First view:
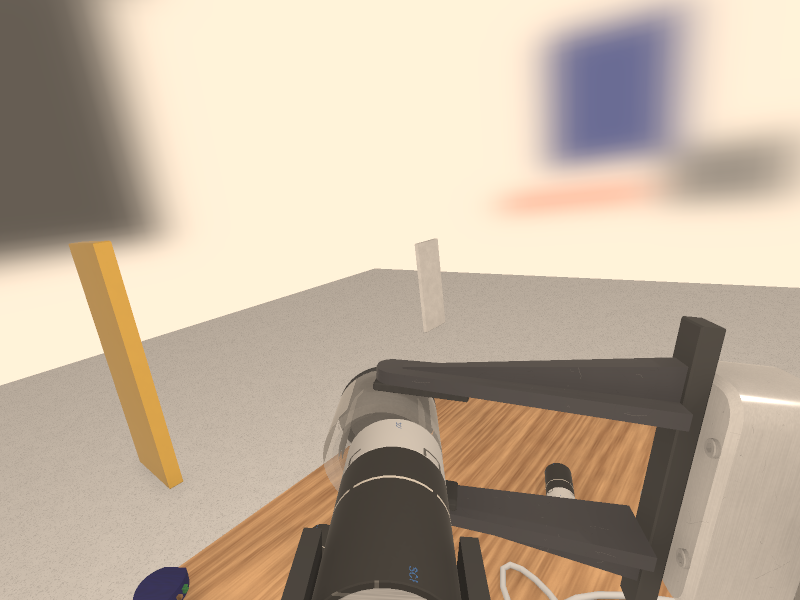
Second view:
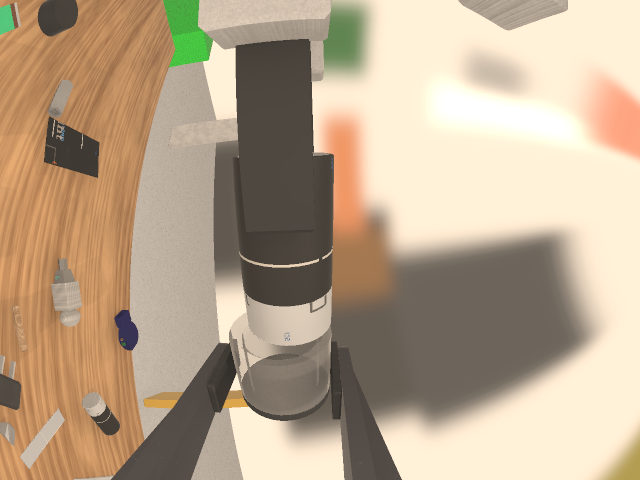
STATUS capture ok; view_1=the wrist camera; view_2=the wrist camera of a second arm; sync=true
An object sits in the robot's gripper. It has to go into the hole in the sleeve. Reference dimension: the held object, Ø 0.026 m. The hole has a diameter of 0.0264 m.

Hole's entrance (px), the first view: (382, 458)
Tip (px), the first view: (394, 461)
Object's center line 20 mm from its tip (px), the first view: (391, 513)
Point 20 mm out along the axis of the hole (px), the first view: (377, 506)
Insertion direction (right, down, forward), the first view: [0.02, -0.23, 0.97]
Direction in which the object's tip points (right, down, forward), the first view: [0.02, -0.23, 0.97]
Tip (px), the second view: (289, 320)
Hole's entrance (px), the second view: (279, 330)
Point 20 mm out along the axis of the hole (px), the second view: (275, 278)
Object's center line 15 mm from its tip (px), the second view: (287, 277)
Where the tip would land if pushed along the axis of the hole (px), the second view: (290, 337)
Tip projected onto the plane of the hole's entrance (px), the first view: (395, 446)
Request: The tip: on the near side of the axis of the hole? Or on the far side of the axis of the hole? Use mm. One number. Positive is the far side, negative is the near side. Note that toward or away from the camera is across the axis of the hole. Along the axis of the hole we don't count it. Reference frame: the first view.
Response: -4
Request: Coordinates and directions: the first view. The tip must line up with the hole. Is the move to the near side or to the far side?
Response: Far side
